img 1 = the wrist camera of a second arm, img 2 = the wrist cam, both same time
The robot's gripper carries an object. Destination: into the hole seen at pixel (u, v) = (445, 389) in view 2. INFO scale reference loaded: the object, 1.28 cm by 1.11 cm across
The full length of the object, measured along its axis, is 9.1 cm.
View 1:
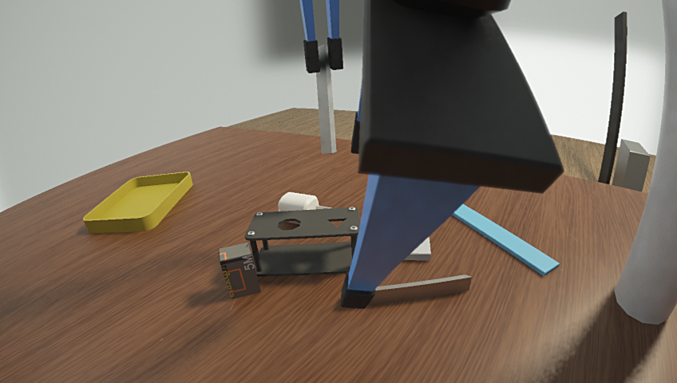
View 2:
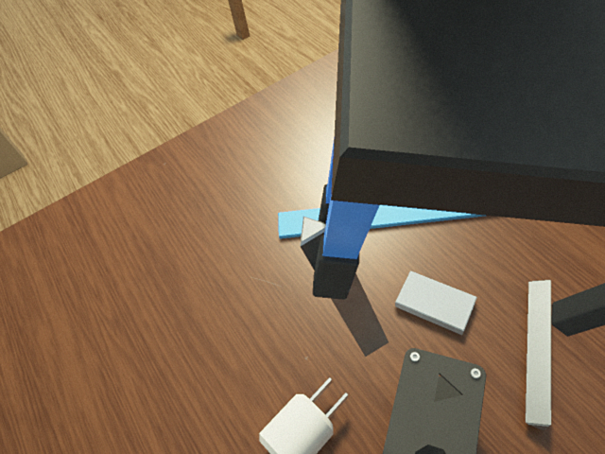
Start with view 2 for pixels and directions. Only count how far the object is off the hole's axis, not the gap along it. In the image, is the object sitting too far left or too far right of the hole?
Left
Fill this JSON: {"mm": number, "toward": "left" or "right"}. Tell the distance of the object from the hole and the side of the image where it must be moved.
{"mm": 38, "toward": "right"}
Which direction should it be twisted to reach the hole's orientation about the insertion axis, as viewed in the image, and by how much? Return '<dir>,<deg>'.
clockwise,15
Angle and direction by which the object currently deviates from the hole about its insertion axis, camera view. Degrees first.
15° counterclockwise
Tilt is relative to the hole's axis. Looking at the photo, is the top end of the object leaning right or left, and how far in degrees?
Left, 13°
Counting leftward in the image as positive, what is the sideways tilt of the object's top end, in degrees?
13°
